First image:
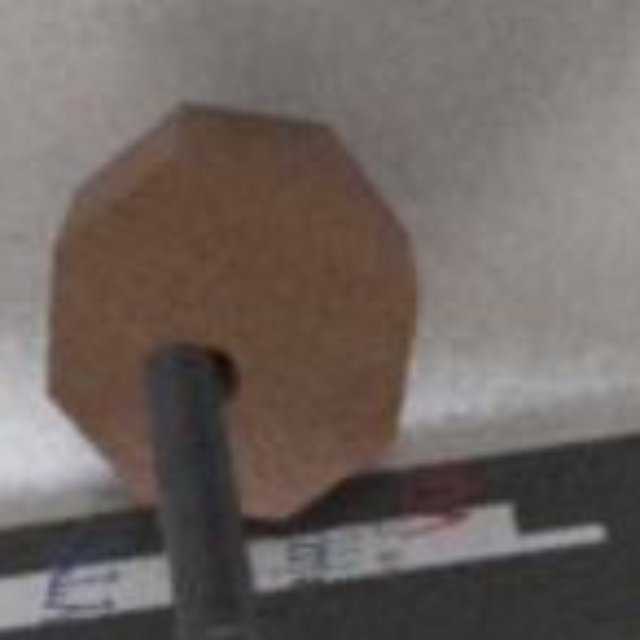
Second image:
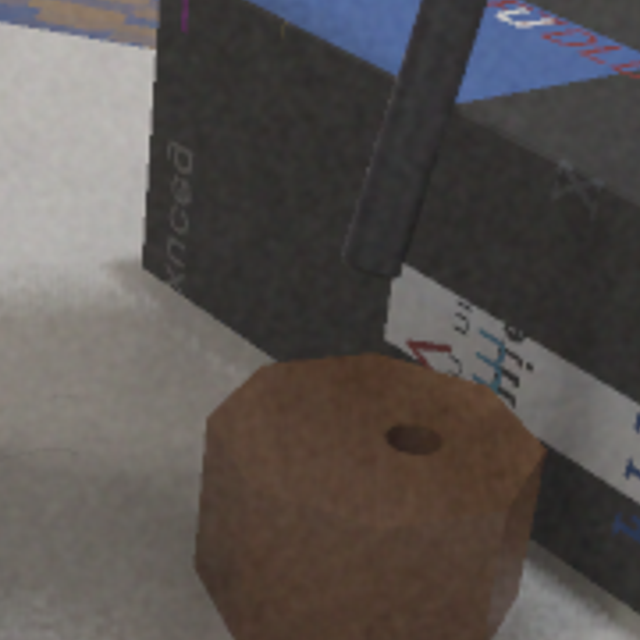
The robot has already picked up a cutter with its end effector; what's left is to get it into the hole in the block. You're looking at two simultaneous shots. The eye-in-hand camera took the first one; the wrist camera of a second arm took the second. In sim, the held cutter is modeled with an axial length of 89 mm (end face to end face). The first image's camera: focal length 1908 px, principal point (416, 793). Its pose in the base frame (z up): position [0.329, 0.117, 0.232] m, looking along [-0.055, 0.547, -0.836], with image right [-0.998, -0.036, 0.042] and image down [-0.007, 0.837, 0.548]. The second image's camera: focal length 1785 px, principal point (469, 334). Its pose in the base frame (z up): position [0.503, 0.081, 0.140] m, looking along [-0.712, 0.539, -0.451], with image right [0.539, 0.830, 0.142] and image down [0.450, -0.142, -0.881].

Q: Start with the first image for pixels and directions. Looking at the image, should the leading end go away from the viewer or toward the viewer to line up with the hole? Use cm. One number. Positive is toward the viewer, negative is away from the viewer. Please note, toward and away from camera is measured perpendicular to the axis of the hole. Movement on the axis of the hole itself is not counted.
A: -1.07
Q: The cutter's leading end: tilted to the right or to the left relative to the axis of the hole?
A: left
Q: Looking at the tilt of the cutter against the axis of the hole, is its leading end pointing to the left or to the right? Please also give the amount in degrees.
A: left, 12°
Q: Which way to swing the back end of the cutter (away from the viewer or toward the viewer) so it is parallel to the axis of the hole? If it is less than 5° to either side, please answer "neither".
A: toward
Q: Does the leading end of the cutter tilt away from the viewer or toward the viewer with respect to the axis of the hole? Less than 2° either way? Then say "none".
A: toward
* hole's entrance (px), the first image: (206, 378)
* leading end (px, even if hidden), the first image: (176, 367)
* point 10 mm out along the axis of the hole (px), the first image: (202, 411)
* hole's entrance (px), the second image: (414, 439)
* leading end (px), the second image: (368, 272)
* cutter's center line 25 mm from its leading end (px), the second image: (432, 69)
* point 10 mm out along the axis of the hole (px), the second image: (424, 371)
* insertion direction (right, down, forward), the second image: [-0.14, 0.88, 0.45]
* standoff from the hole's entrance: 2.63 cm
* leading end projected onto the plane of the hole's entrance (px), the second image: (344, 460)
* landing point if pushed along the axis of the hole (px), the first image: (191, 282)
